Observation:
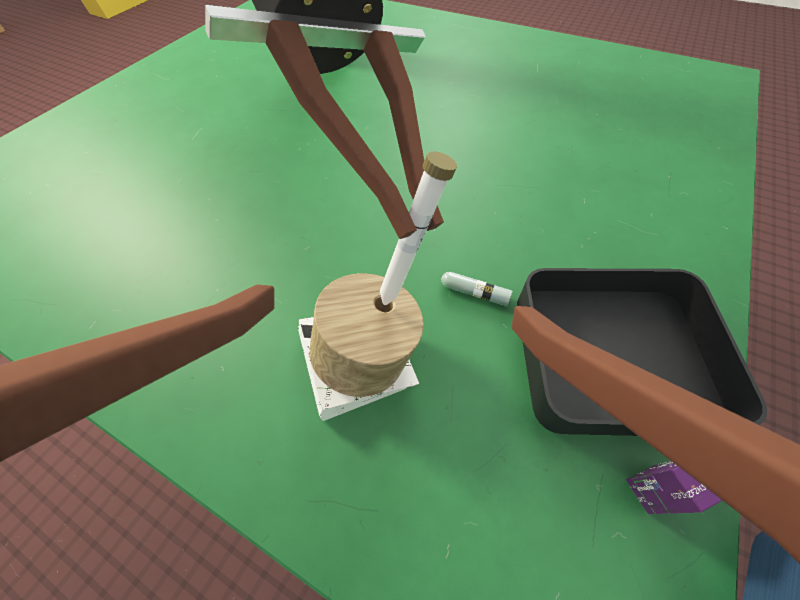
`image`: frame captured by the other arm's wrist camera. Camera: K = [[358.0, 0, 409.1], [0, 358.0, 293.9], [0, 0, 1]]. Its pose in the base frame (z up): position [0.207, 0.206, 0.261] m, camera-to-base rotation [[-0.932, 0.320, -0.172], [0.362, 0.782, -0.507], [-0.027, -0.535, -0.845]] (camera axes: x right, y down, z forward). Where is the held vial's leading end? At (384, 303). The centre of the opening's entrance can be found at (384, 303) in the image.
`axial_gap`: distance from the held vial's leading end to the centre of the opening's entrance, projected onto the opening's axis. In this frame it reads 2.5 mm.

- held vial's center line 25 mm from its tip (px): (394, 278)
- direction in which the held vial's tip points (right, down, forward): [-0.29, 0.63, 0.72]
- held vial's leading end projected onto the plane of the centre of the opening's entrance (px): (384, 305)
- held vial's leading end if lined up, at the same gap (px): (385, 301)
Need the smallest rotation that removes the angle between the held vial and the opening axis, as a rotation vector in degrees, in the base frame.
[-1, 2, 0]
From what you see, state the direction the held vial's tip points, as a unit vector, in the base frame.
[0.35, 0.02, -0.94]
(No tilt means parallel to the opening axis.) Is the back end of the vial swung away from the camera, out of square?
Yes
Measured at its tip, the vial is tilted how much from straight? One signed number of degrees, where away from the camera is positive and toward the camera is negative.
-2°
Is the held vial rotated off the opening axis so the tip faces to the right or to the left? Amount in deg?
1° left
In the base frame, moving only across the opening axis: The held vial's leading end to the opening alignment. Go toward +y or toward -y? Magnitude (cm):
0.16 cm -y
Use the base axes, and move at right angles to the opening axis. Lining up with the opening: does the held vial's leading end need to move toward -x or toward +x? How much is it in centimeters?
0.07 cm -x
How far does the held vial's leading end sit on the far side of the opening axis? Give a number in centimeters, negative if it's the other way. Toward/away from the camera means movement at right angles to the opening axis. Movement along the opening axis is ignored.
-0.17
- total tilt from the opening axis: 2°
